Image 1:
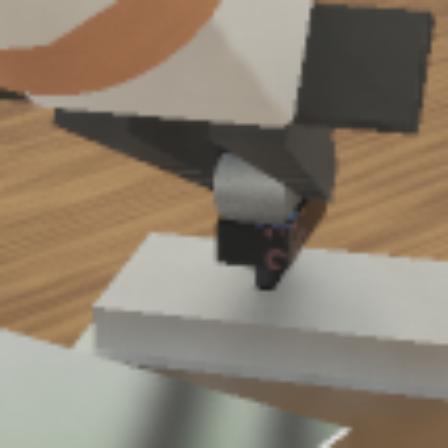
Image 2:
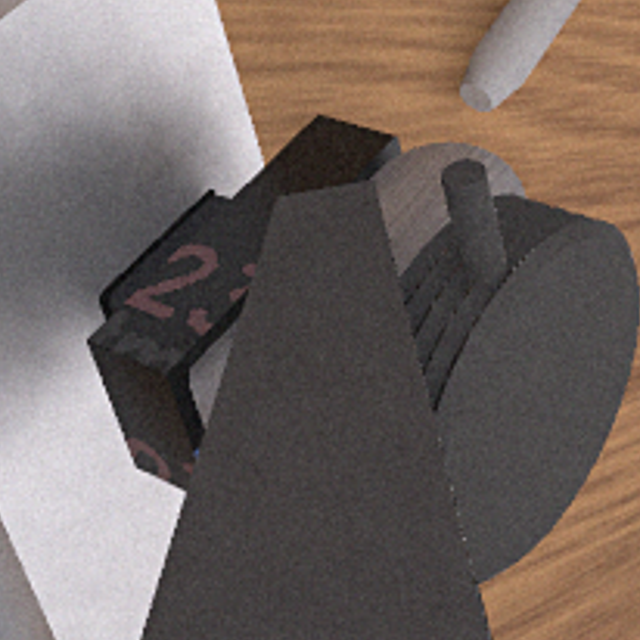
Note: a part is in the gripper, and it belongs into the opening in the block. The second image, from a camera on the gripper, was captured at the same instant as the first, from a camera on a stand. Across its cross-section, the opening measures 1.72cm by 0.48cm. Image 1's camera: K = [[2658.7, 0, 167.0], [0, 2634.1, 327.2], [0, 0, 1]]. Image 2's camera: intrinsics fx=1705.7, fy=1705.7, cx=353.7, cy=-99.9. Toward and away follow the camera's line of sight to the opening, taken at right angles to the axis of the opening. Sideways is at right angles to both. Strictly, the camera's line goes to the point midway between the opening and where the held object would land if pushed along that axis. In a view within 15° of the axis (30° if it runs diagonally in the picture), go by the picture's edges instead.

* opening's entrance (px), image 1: (273, 274)
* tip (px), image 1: (273, 271)
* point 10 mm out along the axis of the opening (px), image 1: (272, 232)
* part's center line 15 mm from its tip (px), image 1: (272, 209)
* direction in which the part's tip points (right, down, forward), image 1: [0.03, 0.90, 0.43]
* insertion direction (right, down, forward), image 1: [0.03, 0.90, 0.43]
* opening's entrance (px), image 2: (163, 257)
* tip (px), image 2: (167, 259)
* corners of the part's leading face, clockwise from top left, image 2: (107, 296), (213, 194), (223, 224), (118, 327)
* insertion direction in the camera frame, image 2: [-0.79, -0.14, 0.60]
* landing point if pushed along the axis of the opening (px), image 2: (163, 257)
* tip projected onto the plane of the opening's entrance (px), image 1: (273, 274)
